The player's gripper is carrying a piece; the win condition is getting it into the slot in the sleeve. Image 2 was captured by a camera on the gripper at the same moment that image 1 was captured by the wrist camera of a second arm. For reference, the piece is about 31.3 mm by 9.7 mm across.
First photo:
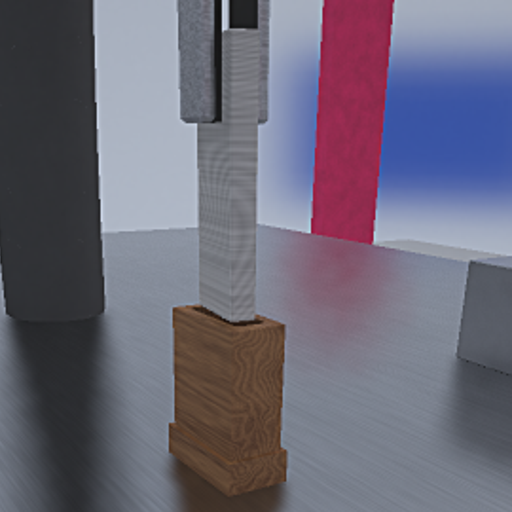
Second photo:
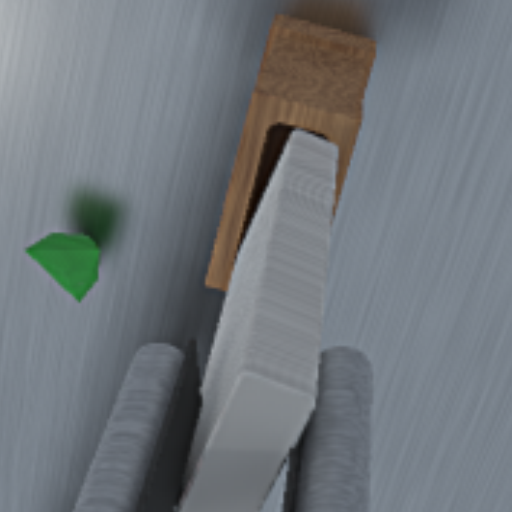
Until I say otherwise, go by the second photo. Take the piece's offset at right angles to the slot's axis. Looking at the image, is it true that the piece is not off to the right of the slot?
No
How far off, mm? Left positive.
-1.1 mm
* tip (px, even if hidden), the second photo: (286, 204)
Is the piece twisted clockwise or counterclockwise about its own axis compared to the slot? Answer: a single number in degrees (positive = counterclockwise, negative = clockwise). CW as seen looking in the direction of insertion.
-9
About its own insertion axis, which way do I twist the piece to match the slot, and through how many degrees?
Counterclockwise, through 9 degrees.
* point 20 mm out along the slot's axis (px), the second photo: (270, 249)
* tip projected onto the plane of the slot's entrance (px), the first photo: (226, 316)
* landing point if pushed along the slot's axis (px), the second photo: (287, 201)
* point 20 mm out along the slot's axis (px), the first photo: (227, 259)
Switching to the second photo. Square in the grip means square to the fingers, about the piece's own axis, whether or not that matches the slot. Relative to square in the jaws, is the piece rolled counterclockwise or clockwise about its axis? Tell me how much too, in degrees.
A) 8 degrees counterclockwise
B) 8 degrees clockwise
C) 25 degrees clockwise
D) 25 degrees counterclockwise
C
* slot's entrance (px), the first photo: (226, 315)
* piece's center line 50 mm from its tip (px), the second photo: (261, 329)
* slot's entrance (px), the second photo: (280, 206)
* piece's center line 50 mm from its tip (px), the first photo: (226, 165)
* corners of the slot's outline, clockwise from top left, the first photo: (188, 308), (217, 304), (267, 322), (236, 327)
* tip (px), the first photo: (226, 312)
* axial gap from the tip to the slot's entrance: 1.4 mm
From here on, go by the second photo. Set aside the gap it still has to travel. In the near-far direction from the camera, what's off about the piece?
It's too near the camera.
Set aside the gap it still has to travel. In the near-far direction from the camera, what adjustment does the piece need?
Move it farther from the camera.
